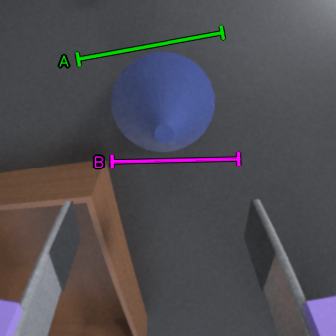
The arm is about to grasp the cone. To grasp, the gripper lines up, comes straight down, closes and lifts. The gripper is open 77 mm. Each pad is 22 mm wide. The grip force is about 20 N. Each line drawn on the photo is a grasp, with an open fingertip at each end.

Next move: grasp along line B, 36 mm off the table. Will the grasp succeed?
No.
